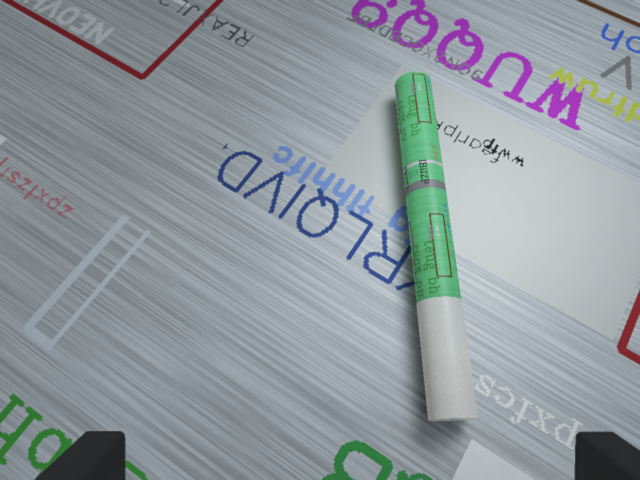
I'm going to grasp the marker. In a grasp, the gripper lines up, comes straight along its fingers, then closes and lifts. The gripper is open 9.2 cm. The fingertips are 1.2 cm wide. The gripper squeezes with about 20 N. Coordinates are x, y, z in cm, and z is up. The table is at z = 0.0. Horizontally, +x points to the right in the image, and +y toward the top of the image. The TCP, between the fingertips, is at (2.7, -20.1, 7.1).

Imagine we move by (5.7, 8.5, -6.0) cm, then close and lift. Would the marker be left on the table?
No

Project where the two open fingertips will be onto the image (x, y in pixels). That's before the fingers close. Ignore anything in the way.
(363, 218) and (601, 220)
